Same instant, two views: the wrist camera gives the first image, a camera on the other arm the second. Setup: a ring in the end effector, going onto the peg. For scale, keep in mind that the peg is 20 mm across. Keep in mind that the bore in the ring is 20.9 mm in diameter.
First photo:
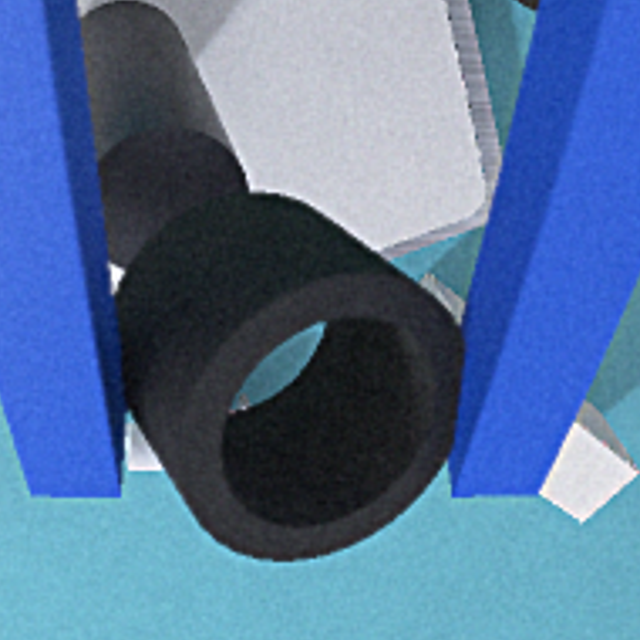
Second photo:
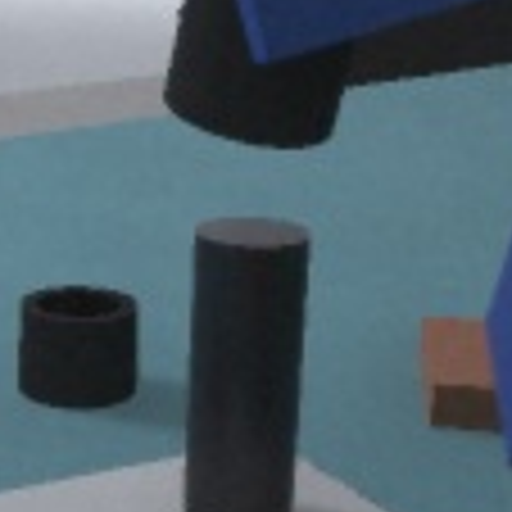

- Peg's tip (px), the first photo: [166, 205]
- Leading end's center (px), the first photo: [237, 323]
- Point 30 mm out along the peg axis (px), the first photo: [207, 352]
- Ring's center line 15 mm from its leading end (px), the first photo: [300, 391]
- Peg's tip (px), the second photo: [252, 231]
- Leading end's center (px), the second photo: [247, 113]
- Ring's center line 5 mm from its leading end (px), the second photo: [254, 85]
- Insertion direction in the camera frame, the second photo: [-0.03, 0.95, 0.32]
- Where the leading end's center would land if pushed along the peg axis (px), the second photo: [241, 238]
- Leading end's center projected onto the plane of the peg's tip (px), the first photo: [204, 225]
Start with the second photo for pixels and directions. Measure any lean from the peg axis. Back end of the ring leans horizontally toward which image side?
Right
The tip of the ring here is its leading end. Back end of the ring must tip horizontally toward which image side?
Left
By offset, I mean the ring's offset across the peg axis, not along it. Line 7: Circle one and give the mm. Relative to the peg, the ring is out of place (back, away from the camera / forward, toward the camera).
Forward, toward the camera, 5 mm
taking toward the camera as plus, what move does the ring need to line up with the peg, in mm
-5 mm
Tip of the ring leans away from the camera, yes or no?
Yes
